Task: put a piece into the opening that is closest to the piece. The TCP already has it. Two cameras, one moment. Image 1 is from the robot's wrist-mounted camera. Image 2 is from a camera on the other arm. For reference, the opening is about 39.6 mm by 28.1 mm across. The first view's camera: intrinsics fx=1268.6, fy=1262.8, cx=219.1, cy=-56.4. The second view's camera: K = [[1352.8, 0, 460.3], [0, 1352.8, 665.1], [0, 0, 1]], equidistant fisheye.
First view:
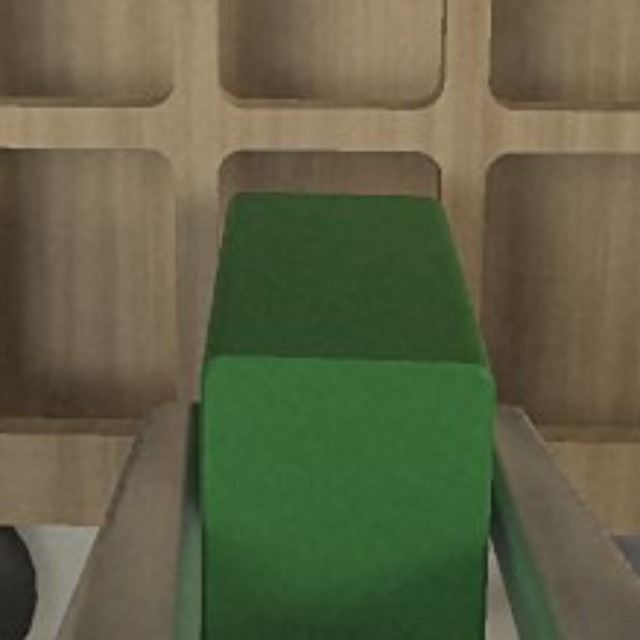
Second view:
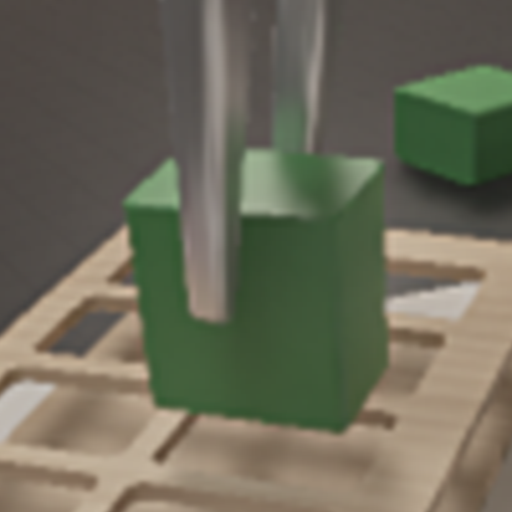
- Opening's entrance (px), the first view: [327, 297]
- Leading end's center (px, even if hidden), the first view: [332, 338]
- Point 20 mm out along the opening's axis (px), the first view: [337, 377]
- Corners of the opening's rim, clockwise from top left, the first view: [217, 149], [442, 151], [433, 440], [217, 437]
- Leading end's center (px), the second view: [271, 385]
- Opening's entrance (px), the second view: [275, 437]
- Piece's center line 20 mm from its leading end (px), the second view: [263, 285]
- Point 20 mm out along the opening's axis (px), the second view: [268, 340]
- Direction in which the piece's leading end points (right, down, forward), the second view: [0.00, 0.72, 0.69]
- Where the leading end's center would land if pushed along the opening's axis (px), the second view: [275, 437]
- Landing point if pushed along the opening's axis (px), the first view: [327, 297]

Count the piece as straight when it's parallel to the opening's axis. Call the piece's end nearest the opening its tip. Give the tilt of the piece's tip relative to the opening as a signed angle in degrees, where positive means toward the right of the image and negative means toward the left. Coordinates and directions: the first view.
+2°

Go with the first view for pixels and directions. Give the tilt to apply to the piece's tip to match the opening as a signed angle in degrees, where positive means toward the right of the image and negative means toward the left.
-2°

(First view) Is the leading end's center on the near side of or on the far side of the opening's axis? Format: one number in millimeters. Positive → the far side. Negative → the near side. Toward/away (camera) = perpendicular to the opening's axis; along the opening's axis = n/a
0.0

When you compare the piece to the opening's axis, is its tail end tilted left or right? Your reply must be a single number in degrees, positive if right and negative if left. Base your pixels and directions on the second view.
-1
